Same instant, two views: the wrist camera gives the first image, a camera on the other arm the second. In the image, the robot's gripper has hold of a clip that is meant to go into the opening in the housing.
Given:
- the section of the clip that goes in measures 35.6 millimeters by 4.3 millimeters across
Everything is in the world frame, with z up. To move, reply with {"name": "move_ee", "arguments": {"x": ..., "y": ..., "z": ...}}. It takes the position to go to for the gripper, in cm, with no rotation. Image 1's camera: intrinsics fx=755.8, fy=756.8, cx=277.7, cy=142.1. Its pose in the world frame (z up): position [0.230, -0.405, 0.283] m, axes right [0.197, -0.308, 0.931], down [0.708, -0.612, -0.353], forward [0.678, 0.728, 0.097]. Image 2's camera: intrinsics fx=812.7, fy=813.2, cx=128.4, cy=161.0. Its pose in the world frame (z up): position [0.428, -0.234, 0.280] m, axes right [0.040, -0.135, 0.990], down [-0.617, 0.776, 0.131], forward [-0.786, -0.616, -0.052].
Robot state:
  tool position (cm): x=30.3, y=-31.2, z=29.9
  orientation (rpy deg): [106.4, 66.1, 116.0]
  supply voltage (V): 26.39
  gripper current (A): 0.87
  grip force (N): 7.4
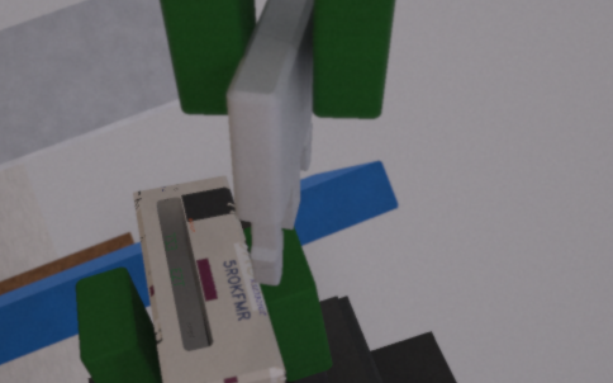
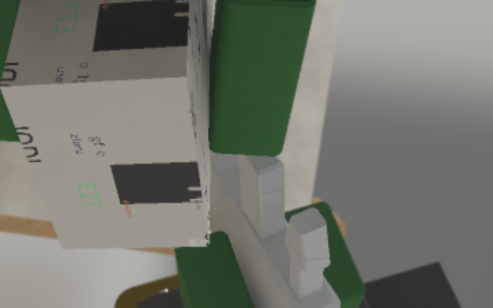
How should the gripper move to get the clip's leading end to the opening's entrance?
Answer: {"name": "move_ee", "arguments": {"x": 30.6, "y": -31.2, "z": 27.8}}
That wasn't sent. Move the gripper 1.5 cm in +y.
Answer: {"name": "move_ee", "arguments": {"x": 30.3, "y": -29.7, "z": 29.9}}
